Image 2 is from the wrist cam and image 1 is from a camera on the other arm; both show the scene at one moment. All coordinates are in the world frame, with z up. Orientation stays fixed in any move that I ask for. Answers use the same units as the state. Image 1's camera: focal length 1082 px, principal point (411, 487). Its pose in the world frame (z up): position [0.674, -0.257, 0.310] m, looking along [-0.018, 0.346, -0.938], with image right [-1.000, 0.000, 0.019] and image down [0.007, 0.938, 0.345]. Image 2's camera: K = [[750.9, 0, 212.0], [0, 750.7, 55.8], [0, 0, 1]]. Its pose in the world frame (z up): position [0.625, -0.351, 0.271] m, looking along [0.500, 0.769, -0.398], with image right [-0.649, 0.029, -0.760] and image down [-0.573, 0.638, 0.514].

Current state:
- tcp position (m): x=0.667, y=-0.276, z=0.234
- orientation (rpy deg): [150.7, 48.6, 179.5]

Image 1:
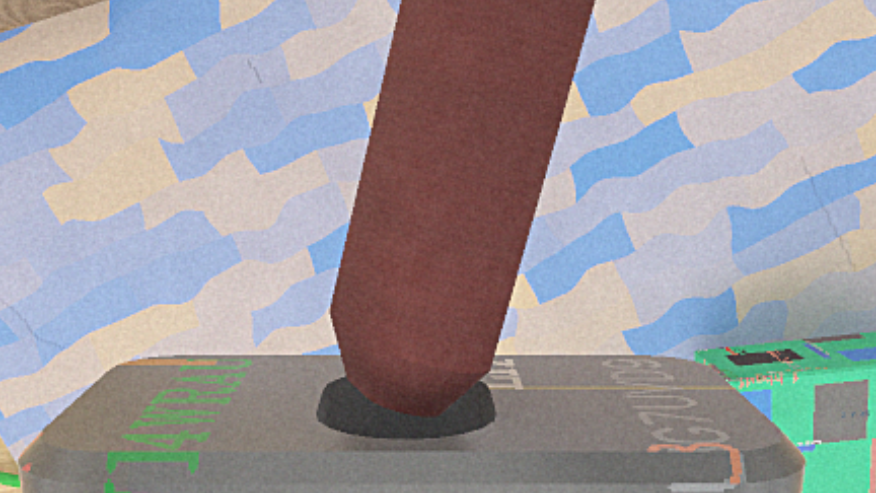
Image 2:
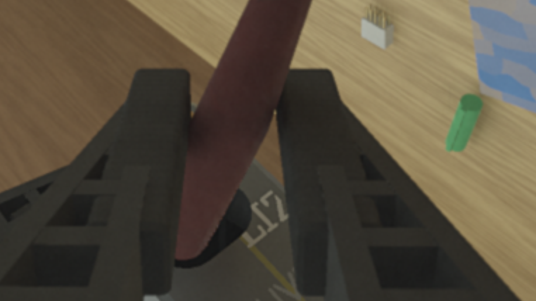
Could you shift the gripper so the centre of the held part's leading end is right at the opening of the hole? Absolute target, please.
x=0.666, y=-0.275, z=0.232
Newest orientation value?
[150.7, 48.6, 179.5]
